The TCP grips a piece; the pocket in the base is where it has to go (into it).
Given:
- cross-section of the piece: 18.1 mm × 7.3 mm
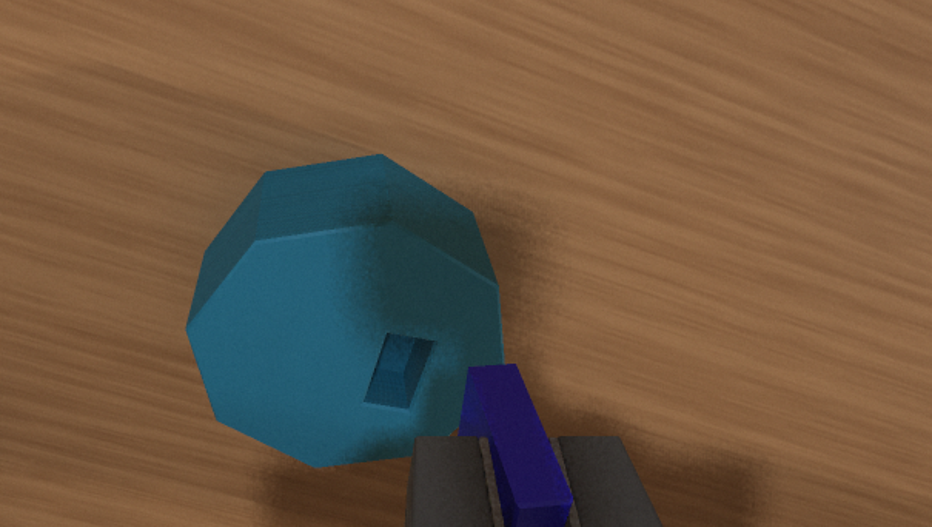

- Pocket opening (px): (398,374)
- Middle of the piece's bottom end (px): (484,403)
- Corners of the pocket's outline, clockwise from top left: (387,334), (435,342), (408,411), (363,404)
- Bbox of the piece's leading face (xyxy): [458, 363, 511, 441]
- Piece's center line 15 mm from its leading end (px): (515,491)
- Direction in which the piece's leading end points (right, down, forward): [-0.10, -0.52, 0.85]
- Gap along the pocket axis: 42.3 mm
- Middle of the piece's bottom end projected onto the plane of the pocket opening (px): (443,248)
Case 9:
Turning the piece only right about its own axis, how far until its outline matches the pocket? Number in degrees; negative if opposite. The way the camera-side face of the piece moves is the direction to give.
13
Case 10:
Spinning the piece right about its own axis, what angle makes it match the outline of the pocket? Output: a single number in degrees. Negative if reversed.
13
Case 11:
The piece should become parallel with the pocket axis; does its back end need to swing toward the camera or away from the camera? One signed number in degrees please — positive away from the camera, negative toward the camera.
-5
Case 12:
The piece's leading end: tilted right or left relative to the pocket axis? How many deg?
5° left
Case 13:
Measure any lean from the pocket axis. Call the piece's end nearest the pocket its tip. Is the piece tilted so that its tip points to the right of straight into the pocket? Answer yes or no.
no
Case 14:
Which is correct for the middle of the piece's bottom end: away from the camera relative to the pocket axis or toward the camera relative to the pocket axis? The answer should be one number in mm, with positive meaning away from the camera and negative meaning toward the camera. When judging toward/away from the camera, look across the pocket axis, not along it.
-32.8
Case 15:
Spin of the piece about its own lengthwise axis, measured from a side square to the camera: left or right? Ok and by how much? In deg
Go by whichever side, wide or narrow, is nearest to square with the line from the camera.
20° right
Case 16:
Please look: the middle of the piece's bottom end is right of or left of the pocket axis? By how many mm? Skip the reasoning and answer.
14.7 mm right
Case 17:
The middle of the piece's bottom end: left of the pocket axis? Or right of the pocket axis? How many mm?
14.7 mm right
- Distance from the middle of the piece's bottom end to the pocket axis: 36.0 mm
